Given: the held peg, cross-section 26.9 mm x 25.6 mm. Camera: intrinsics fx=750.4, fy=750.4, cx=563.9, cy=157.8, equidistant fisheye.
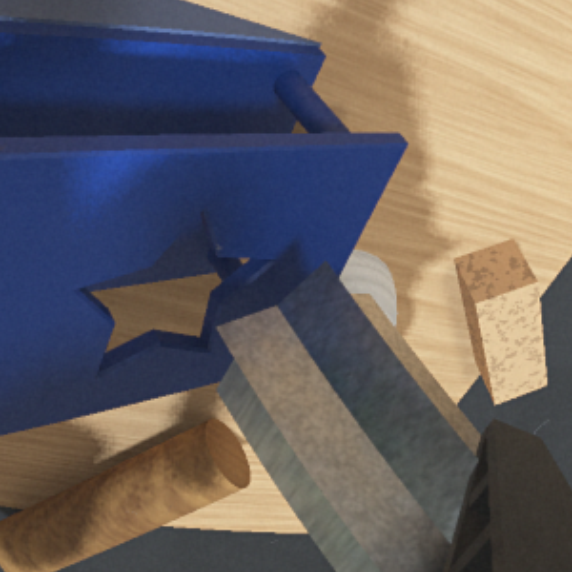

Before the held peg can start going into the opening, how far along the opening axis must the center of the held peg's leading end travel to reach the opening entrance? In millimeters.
8 mm

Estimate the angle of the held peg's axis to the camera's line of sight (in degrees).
65 deg

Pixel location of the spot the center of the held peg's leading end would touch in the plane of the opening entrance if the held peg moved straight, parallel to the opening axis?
(257, 286)

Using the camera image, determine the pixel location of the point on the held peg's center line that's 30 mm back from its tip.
(415, 506)

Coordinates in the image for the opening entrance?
(174, 302)

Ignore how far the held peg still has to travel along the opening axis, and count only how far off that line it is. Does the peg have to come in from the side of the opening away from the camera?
Yes

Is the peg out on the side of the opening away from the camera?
Yes

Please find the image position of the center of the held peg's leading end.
(287, 329)

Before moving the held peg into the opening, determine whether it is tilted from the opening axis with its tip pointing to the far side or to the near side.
Near side

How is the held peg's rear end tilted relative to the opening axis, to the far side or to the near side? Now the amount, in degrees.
Far side, 3 deg

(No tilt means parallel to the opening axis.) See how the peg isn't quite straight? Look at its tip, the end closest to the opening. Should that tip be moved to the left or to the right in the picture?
Left

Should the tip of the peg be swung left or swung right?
It should be swung left.

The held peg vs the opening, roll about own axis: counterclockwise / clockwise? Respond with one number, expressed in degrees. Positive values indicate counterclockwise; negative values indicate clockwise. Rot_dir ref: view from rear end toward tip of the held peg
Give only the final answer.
0
